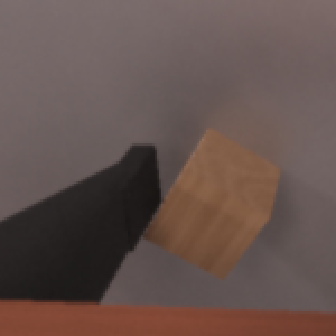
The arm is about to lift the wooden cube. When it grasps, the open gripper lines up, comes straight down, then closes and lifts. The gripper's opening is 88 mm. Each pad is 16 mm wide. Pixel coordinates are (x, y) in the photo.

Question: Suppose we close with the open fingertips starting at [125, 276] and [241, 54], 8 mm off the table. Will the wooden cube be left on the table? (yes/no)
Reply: no
